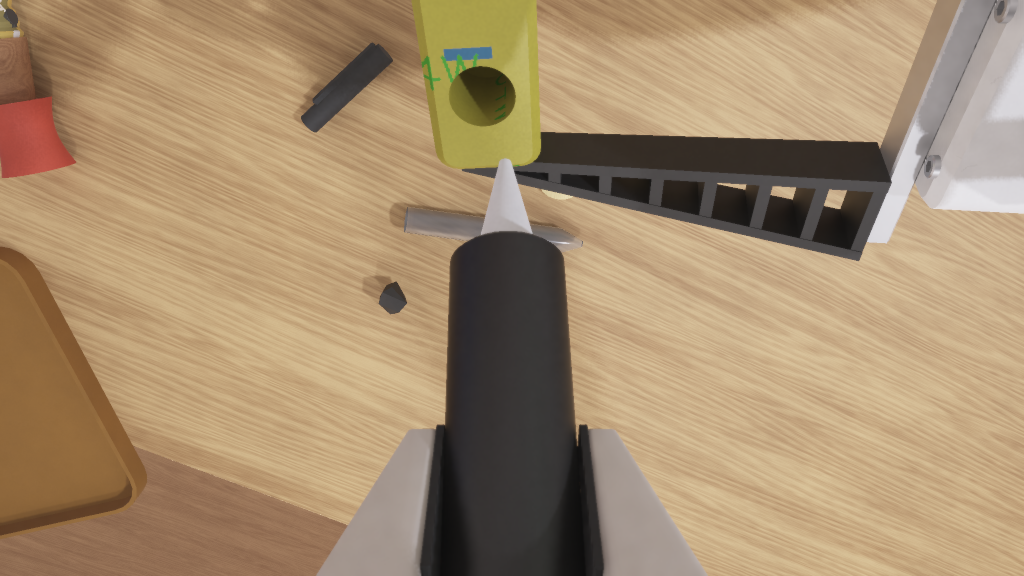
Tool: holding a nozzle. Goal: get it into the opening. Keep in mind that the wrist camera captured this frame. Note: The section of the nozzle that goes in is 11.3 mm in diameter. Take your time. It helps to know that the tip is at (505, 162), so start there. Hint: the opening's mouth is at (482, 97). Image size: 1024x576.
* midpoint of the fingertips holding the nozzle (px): (511, 449)
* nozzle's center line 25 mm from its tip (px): (507, 274)
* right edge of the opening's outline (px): (515, 98)
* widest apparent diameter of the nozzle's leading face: 12 px
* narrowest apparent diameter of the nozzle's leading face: 8 px
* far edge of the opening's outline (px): (481, 126)
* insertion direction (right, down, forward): [0.00, -0.71, 0.70]
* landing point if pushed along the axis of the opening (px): (506, 91)
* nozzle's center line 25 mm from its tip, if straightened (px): (504, 251)

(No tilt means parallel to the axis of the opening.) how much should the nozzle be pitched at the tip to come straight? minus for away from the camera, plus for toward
-14°

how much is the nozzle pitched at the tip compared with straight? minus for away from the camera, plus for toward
+14°

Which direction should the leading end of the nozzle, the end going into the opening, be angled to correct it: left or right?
right

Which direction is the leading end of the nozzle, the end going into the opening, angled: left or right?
left

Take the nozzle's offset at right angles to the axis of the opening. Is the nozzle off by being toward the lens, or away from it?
Toward the lens, 1.7 mm.

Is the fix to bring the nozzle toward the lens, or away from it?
Away from the lens, 1.7 mm.
